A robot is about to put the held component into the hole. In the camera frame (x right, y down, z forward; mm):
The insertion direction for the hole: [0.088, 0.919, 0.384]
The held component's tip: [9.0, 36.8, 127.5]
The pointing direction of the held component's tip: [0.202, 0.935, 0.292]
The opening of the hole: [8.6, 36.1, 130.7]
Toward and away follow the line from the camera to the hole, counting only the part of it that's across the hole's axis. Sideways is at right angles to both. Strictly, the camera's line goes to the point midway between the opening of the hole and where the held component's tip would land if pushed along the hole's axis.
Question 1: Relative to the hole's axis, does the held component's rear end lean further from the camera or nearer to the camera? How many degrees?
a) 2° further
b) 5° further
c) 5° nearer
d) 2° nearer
b
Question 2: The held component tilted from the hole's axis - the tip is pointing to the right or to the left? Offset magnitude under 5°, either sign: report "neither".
Right
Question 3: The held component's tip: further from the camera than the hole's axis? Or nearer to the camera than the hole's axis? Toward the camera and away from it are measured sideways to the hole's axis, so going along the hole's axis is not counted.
Nearer
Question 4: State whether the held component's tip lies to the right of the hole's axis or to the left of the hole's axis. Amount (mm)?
0.5 mm right
